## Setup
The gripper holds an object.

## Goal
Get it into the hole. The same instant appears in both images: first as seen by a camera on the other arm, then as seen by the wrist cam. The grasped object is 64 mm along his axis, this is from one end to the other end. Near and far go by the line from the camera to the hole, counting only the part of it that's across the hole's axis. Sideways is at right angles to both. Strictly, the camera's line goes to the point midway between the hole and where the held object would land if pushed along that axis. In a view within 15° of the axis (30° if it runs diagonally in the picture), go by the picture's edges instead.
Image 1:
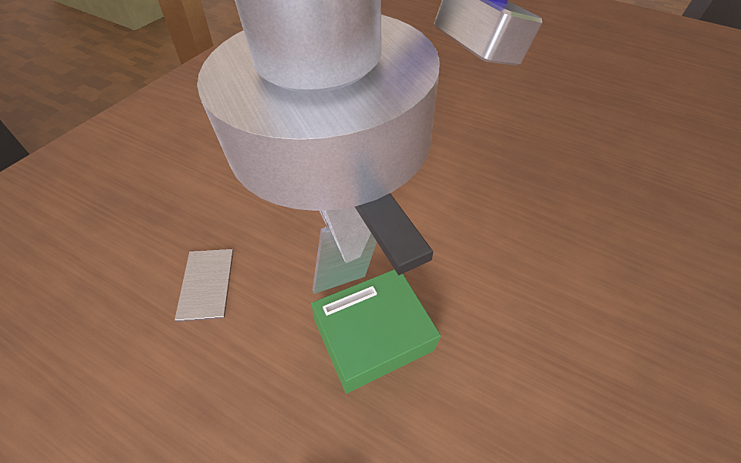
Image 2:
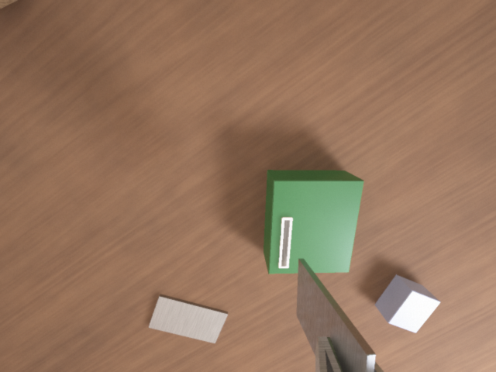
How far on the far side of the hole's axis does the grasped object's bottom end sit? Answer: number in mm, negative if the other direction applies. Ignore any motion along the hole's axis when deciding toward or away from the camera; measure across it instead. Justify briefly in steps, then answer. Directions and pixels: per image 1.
Image 1: tip at (339, 283), hole at (350, 300)
Image 2: tip at (299, 287), hole at (285, 243)
Let g be the gap along the axis, d the offset away from image 1's camera, and s the offset to the right in image 1
s ≈ -7.4 mm
In image 1 it looks 10.8 mm out along the axis: 0.46 g + 0.89 d + 0.02 s = 10.8
In image 2 it looks 25.6 mm out along the axis: 0.55 g - 0.61 d - 0.57 s = 25.6
Solving: g = 33.4 mm, d = -5.0 mm
Answer: -5.0
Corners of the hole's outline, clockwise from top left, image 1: (325, 307), (371, 288), (374, 292), (327, 312)
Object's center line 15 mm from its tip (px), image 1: (342, 271)
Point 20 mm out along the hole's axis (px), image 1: (350, 286)
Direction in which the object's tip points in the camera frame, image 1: [-0.19, 0.60, 0.77]
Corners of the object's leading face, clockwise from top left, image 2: (298, 258), (303, 258), (301, 314), (296, 315)
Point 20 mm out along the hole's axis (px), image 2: (292, 260)
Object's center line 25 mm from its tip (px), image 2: (317, 317)
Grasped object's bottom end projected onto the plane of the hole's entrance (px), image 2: (287, 254)
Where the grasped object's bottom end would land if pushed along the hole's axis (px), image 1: (340, 306)
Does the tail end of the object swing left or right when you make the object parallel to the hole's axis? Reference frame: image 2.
Left
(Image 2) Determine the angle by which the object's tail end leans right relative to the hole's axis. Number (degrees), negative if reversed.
+6
